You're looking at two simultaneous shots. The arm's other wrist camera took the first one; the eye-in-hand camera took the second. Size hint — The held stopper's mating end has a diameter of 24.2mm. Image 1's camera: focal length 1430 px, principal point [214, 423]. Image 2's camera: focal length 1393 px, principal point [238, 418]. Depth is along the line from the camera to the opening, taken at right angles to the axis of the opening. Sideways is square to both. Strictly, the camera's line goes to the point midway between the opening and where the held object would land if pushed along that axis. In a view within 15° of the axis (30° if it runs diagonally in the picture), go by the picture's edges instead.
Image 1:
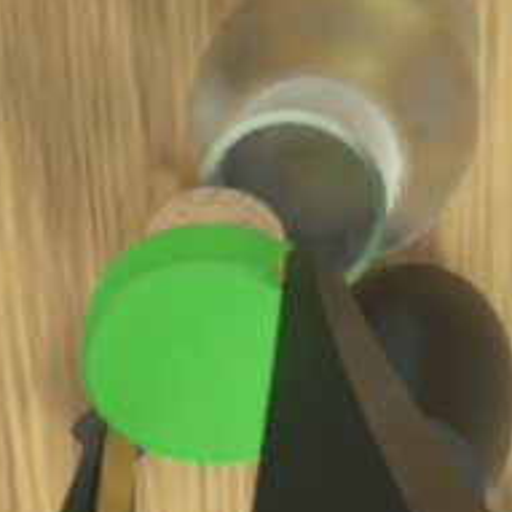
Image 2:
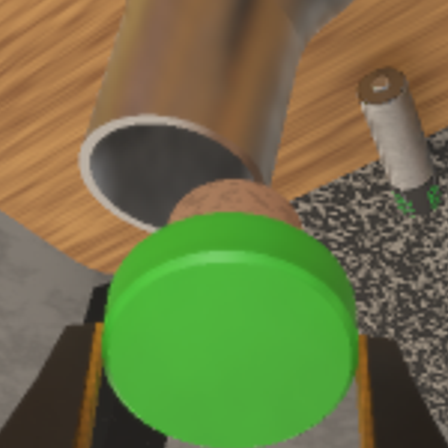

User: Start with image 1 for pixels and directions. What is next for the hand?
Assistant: Tilt the held stopper's back end 16 deg left and 14 deg toward the camera, pivoting on its leading end. Move the held stopper 6.8 mm right and 8.7 mm toward the camera. Then guide it straight in.
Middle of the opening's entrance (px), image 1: [290, 208]
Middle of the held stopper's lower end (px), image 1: [215, 246]
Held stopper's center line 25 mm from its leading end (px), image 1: [211, 359]
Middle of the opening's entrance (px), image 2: [172, 181]
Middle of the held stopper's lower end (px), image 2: [234, 237]
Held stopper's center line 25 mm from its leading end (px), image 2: [230, 346]
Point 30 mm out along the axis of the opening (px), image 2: [125, 354]
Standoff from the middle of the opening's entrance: 5.1 mm
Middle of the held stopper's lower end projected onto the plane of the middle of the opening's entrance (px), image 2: [241, 210]
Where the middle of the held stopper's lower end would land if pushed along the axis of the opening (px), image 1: [221, 237]
